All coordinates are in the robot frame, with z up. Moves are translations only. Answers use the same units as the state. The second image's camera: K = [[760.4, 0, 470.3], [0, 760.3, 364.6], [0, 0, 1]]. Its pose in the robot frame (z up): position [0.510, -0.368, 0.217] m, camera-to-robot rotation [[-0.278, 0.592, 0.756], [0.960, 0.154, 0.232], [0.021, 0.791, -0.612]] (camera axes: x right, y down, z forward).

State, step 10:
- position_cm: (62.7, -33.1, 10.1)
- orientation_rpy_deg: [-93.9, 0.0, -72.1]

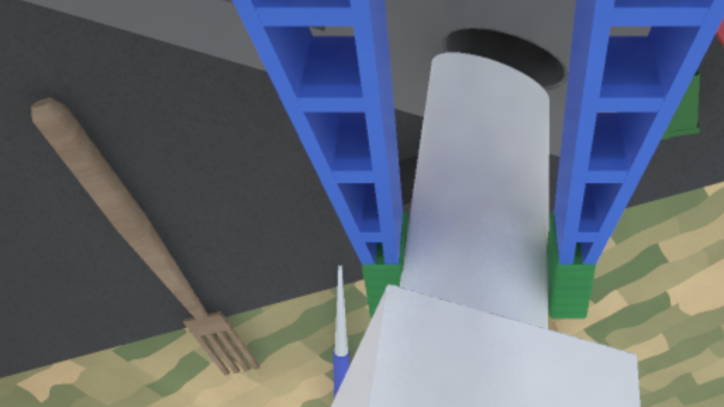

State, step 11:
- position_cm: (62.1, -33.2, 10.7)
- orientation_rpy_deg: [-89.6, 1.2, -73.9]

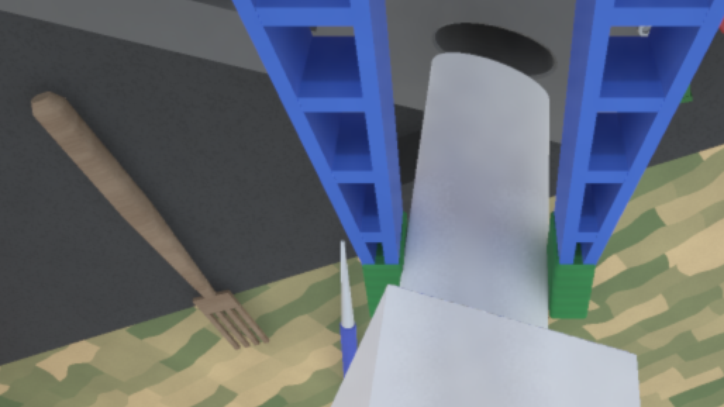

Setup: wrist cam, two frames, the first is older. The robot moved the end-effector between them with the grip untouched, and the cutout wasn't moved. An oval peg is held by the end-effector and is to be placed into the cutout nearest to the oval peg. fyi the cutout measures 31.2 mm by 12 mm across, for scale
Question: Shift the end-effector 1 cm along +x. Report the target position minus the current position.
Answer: (1.0, 0.0, 0.0)
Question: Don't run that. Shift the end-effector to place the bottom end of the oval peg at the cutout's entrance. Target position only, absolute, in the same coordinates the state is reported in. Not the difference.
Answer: (61.9, -33.1, 9.8)
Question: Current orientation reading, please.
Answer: [-89.6, 1.2, -73.9]
